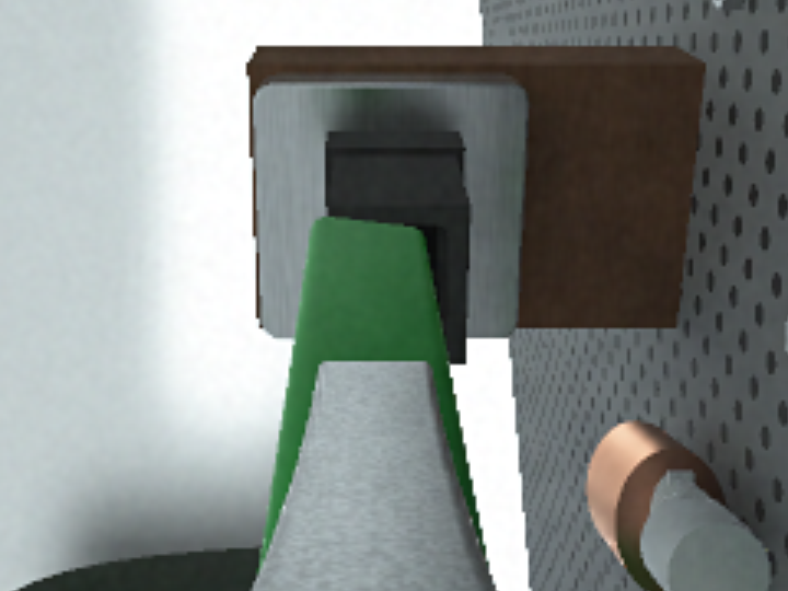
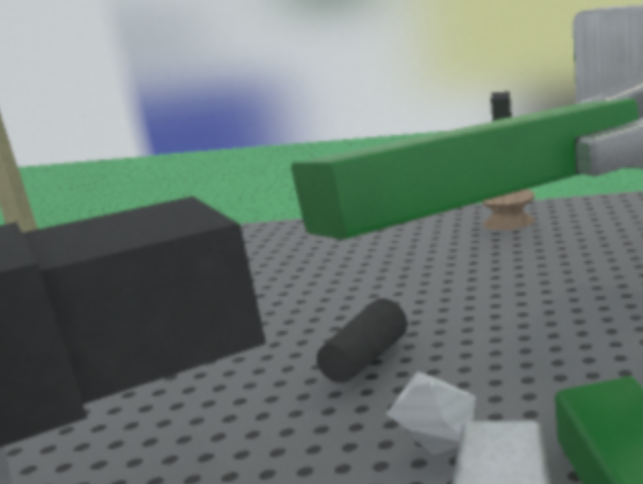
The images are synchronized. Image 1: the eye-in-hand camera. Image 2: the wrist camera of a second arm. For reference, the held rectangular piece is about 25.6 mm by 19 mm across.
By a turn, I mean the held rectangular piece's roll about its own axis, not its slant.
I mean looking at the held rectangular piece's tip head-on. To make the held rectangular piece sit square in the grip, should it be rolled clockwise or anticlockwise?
Clockwise
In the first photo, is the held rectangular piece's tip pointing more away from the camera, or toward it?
Away
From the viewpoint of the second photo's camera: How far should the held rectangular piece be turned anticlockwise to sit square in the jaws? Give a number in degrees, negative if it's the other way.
-7
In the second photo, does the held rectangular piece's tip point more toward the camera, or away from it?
Toward
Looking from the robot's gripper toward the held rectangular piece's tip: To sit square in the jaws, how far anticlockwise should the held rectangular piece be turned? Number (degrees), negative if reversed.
7
